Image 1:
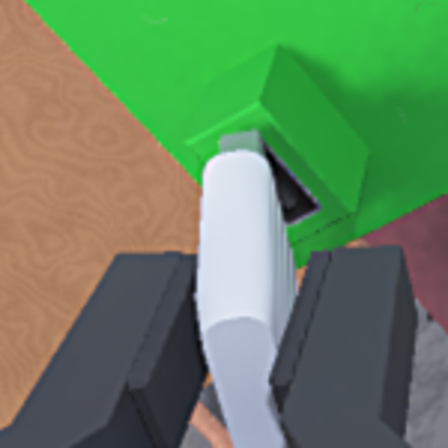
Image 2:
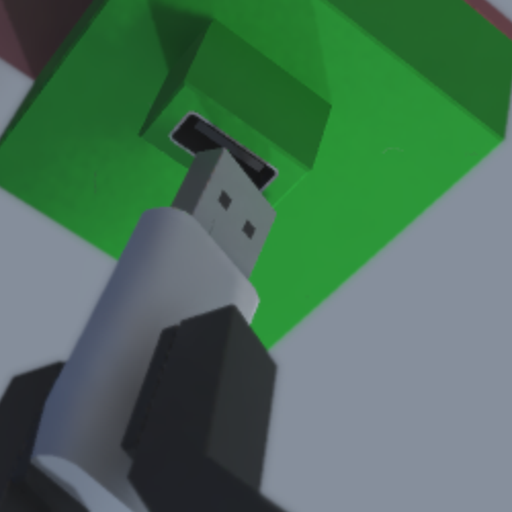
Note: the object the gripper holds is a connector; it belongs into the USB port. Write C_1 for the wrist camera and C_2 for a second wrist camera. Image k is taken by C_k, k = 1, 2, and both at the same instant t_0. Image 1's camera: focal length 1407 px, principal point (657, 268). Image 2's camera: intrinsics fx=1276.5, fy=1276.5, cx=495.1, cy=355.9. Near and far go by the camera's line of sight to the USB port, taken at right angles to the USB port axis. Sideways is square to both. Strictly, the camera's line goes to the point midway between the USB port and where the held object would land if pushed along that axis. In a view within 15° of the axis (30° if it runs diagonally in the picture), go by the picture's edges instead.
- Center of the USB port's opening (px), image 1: (271, 180)
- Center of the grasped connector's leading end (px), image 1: (251, 177)
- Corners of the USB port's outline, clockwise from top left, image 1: (220, 152), (254, 133), (320, 207), (287, 224)
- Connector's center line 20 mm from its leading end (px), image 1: (251, 259)
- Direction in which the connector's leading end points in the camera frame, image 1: [-0.24, -0.49, 0.84]
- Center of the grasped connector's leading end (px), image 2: (238, 182)
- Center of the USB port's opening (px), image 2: (224, 154)
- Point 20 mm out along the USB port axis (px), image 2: (182, 259)
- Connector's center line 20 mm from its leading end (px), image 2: (179, 310)
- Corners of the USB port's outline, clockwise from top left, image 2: (191, 112), (277, 172), (255, 195), (170, 137)
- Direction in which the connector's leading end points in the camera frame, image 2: [0.23, -0.81, 0.54]
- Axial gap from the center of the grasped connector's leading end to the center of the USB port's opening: 3 mm
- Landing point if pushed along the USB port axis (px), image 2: (243, 168)
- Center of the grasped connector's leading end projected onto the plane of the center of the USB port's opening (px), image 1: (255, 163)
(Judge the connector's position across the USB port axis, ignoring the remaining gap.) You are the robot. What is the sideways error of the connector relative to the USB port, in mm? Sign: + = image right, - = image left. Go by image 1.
-2 mm
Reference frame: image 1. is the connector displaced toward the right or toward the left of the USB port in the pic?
toward the left
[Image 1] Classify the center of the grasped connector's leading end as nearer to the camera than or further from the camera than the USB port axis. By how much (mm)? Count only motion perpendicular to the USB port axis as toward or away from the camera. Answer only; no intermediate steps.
Nearer, 2 mm
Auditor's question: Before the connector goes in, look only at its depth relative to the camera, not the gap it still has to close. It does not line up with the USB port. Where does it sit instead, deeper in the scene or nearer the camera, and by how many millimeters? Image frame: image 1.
Nearer the camera, 2 mm
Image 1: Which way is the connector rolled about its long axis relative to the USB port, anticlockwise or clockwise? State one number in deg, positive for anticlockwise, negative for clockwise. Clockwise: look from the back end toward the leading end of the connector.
-26
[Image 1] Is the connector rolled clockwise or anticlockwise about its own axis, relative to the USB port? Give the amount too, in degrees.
Clockwise, 26°
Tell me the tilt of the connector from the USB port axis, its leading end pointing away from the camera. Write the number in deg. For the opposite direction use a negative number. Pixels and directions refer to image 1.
11
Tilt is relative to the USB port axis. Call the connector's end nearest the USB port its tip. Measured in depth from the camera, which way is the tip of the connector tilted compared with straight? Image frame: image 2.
Toward the camera
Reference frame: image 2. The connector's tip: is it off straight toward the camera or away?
Toward, by 13°.
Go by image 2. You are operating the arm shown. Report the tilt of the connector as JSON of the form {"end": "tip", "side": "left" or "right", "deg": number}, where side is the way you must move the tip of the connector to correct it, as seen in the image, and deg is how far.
{"end": "tip", "side": "left", "deg": 3}
